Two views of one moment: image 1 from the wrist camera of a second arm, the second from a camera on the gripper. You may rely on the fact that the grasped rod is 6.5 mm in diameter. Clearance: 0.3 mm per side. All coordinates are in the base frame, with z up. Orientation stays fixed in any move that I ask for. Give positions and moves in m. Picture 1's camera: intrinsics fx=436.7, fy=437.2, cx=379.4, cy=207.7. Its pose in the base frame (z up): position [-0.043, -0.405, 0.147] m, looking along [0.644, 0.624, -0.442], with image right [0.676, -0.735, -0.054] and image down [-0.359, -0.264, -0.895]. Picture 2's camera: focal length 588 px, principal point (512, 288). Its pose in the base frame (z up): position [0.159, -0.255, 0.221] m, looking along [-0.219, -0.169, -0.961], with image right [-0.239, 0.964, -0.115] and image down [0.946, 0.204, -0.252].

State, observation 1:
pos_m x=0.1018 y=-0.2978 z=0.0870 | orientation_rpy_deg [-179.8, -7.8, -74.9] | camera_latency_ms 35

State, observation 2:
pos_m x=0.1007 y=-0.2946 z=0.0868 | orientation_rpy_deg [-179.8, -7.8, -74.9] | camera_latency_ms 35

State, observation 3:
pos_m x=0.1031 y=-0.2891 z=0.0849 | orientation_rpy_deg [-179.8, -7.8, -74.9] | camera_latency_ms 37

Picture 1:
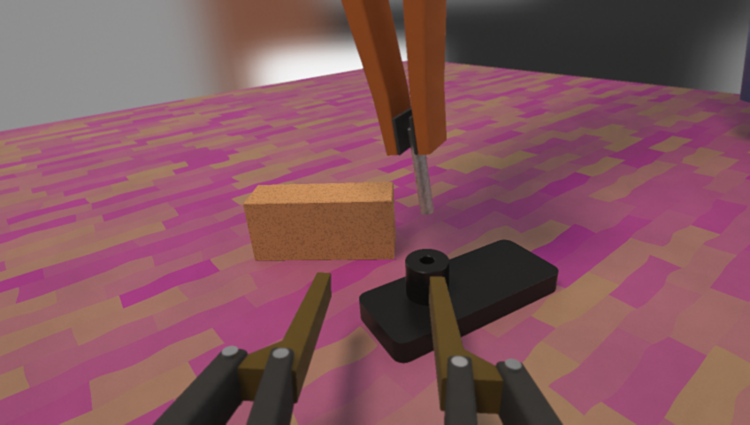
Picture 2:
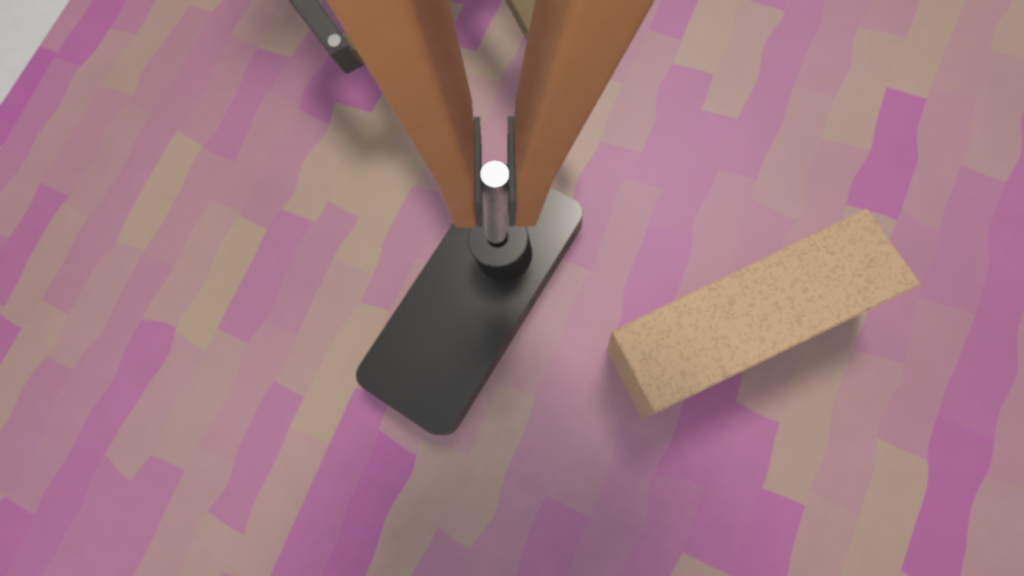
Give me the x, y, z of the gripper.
x=0.1031 y=-0.2891 z=0.0849

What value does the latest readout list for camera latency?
37 ms

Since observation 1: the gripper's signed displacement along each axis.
x=0.0013 y=0.0087 z=-0.0021
